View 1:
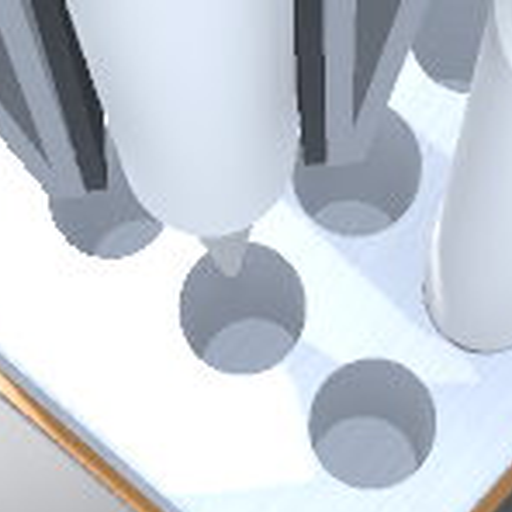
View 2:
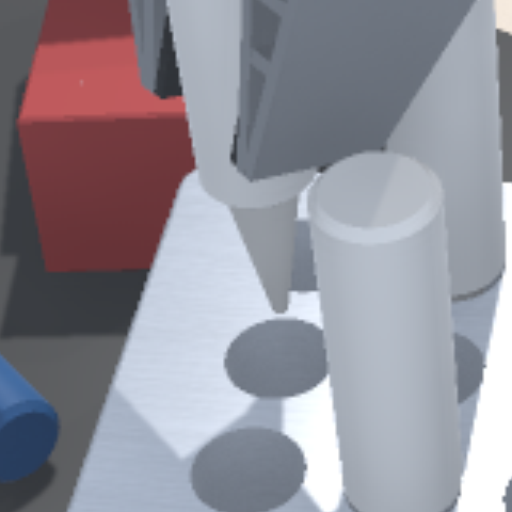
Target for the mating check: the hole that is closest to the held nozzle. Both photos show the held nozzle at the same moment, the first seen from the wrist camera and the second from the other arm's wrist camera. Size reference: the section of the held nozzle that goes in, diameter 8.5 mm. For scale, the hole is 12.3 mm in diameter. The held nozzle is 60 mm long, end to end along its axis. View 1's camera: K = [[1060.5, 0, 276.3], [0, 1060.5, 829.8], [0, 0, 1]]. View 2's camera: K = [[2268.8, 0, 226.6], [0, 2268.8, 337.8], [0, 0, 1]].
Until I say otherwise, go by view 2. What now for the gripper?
It's lined up and straight, so guide it straight in.
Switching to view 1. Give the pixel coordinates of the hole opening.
(242, 308)
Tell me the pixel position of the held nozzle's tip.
(231, 266)
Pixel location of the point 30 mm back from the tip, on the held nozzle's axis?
(193, 60)
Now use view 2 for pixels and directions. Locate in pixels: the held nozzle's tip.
(280, 308)
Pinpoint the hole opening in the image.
(279, 357)
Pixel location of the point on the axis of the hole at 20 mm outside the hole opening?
(259, 224)
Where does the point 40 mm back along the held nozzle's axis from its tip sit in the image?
(234, 13)
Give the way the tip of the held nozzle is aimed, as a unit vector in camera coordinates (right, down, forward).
[0.13, 0.69, 0.71]
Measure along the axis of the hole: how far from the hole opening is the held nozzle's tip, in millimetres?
7 mm
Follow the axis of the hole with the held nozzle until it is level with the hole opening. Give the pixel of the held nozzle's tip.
(286, 350)
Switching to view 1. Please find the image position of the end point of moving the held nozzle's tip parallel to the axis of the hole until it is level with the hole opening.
(236, 296)
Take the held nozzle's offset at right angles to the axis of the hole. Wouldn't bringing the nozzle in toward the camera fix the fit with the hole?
Yes
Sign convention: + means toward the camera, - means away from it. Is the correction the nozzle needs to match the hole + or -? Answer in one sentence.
The correction is +.
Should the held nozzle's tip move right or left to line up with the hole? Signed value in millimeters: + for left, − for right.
0
